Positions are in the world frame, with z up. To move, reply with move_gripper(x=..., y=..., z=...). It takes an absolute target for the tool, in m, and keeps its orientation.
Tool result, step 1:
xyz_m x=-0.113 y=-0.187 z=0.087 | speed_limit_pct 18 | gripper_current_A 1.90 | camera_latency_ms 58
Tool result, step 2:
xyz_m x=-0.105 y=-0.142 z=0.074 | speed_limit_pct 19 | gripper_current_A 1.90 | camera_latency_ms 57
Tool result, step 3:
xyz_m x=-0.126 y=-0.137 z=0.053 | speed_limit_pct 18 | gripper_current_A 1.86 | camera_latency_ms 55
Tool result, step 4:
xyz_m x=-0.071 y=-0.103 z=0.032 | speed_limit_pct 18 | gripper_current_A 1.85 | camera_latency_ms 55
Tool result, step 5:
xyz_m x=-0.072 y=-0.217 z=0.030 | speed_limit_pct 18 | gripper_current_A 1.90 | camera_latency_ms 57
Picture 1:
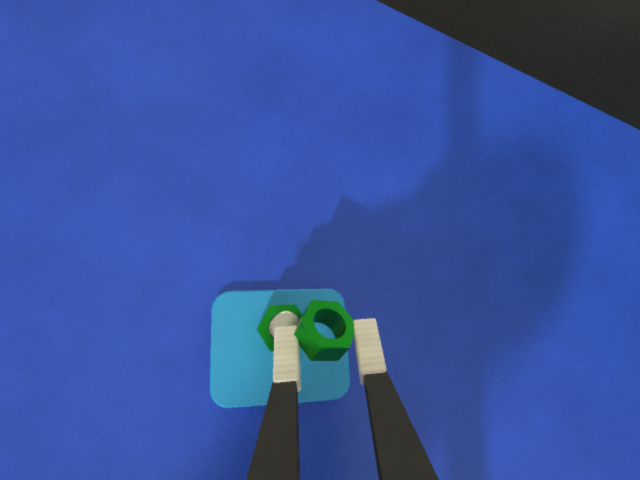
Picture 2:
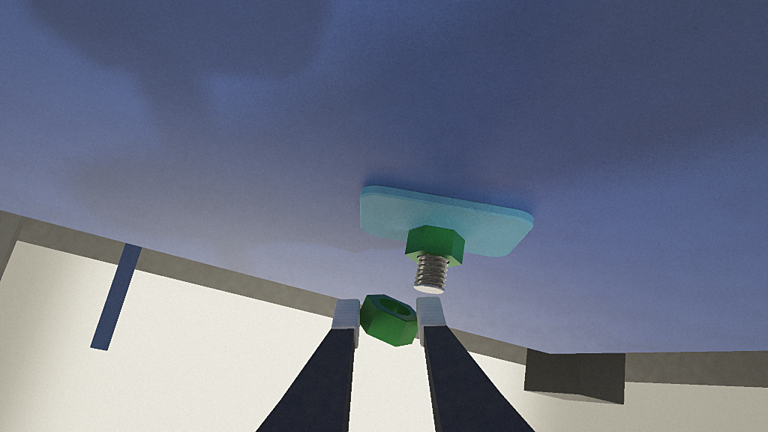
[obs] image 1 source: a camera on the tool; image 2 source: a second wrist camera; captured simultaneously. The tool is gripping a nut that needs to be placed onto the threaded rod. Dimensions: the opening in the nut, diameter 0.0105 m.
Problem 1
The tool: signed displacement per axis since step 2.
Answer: x=0.033 y=-0.075 z=-0.044

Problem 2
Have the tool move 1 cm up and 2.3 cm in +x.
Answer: move_gripper(x=-0.049, y=-0.217, z=0.040)
